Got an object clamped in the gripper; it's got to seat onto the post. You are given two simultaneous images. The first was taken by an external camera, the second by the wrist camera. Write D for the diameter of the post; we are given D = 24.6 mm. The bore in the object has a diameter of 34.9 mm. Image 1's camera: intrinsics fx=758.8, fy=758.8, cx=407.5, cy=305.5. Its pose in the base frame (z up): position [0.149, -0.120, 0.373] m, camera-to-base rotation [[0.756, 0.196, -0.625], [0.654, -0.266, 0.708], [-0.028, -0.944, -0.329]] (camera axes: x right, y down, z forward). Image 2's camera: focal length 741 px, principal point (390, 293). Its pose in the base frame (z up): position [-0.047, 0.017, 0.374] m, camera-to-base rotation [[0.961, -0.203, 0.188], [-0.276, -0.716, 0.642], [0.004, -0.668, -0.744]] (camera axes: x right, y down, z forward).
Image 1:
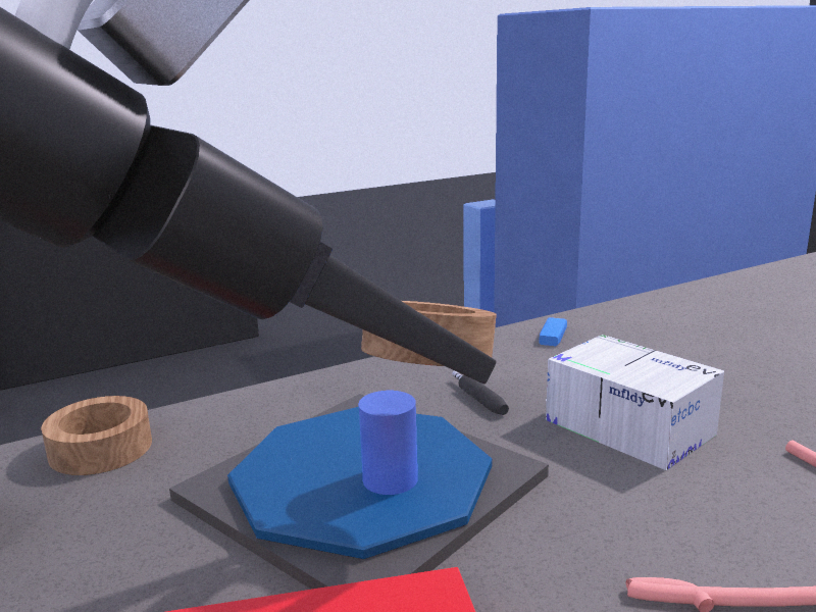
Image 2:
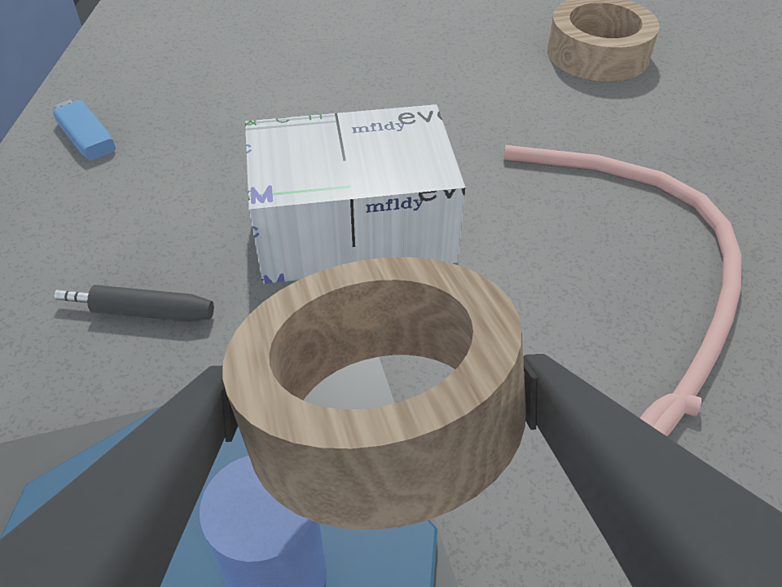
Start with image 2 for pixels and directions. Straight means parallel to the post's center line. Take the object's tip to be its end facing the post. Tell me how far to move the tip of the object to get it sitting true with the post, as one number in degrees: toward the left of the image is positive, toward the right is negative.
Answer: 6°

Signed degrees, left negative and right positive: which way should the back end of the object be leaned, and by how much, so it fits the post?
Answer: +6°

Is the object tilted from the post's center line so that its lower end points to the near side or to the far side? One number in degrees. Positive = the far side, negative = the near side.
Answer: -15

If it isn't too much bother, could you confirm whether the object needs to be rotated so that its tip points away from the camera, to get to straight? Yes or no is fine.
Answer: Yes
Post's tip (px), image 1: (387, 402)
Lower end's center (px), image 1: (426, 354)
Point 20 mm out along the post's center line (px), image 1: (385, 359)
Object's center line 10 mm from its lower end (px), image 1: (428, 329)
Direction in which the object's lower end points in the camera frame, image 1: [-0.09, 0.99, 0.08]
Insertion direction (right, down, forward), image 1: [0.03, 0.94, 0.33]
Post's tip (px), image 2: (258, 504)
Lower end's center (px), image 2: (385, 415)
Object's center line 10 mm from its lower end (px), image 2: (377, 374)
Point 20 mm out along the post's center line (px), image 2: (244, 457)
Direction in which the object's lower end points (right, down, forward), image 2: [0.14, 0.82, 0.56]
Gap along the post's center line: 30.9 mm
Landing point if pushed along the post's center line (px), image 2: (386, 494)
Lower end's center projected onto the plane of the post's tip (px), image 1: (427, 425)
